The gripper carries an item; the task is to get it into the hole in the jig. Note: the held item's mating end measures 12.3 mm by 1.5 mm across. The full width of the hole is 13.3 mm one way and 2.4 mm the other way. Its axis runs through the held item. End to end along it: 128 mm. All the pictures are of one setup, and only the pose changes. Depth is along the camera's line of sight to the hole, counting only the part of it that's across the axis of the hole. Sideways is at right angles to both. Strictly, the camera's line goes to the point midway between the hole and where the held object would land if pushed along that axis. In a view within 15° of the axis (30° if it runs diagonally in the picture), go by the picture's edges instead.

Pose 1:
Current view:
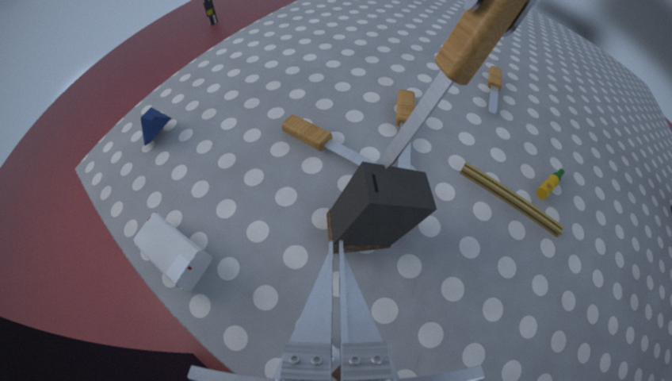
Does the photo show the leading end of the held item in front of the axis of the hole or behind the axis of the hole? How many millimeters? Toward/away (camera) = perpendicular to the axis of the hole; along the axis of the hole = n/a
behind, 14.5 mm

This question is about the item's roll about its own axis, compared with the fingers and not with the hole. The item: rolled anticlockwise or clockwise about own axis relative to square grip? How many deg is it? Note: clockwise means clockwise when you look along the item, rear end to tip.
anticlockwise, 19 deg

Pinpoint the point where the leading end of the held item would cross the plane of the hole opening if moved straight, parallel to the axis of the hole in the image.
[381, 167]

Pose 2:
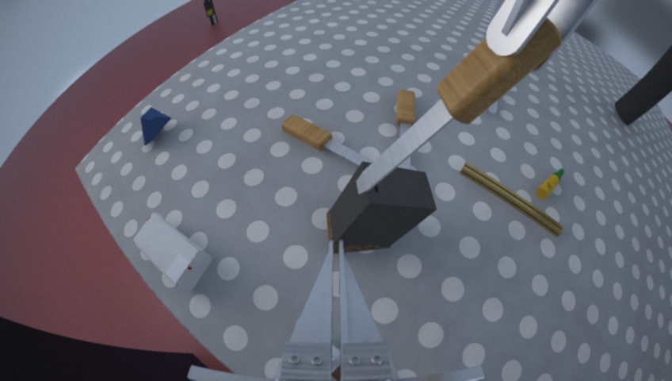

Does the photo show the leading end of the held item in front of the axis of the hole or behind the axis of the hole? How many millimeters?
in front, 13.1 mm

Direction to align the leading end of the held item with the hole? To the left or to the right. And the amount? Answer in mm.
right, 6.4 mm

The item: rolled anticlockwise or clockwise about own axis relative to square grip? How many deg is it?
clockwise, 7 deg

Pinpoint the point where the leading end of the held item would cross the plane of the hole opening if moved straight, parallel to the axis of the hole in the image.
[356, 189]

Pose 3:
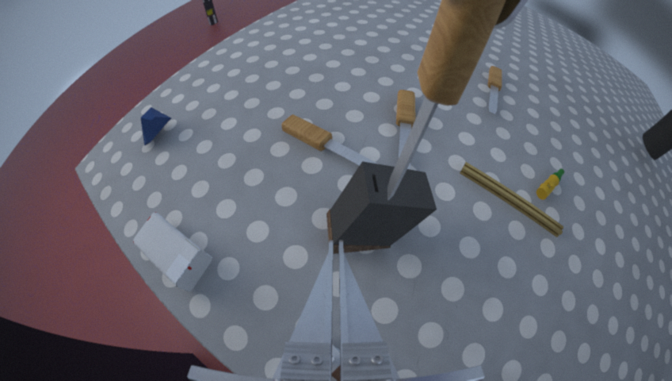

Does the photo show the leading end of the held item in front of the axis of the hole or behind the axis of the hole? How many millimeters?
in front, 9.4 mm

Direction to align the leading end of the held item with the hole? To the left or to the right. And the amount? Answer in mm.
left, 9.8 mm

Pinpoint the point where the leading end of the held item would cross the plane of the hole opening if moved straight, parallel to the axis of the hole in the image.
[380, 202]

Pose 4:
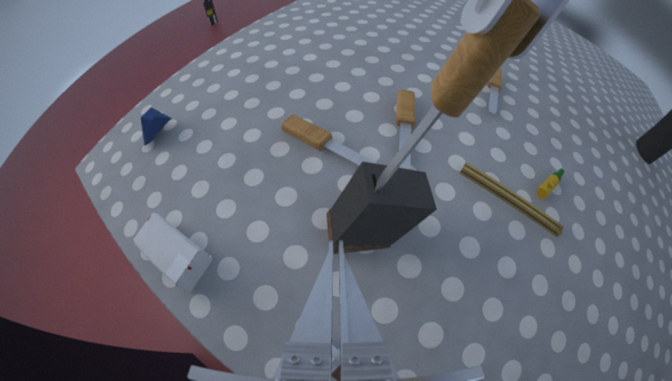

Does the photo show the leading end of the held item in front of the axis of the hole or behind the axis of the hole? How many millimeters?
in front, 2.2 mm

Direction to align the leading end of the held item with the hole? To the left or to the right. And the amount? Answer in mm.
left, 2.0 mm

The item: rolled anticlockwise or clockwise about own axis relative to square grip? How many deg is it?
clockwise, 22 deg

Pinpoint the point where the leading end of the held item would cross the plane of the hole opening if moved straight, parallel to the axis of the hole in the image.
[376, 187]
